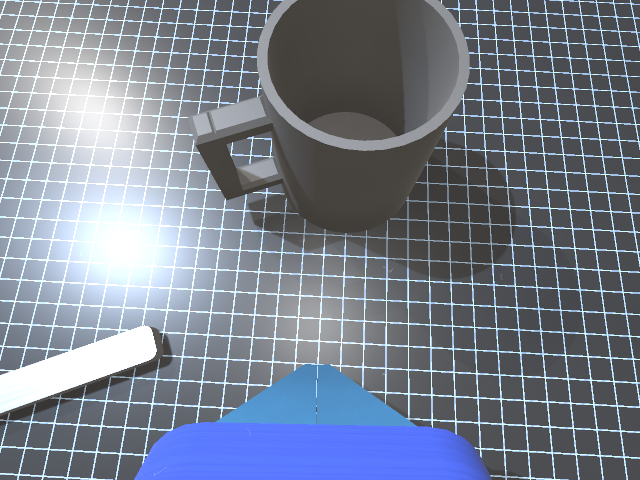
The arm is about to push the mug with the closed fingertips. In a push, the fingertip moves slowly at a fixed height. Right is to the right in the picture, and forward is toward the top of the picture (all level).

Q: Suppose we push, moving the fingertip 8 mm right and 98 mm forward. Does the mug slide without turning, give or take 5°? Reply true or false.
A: true

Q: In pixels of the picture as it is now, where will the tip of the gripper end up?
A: (334, 156)

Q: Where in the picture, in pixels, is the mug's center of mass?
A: (338, 136)

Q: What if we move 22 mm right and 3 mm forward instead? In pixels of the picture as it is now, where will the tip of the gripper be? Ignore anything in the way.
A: (369, 361)
